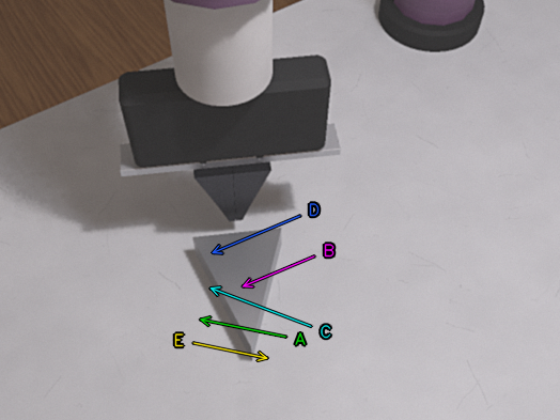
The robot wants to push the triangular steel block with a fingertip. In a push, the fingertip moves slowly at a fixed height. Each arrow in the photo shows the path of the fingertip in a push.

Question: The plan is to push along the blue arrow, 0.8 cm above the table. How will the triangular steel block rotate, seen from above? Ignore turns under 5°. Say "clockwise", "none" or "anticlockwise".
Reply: anticlockwise
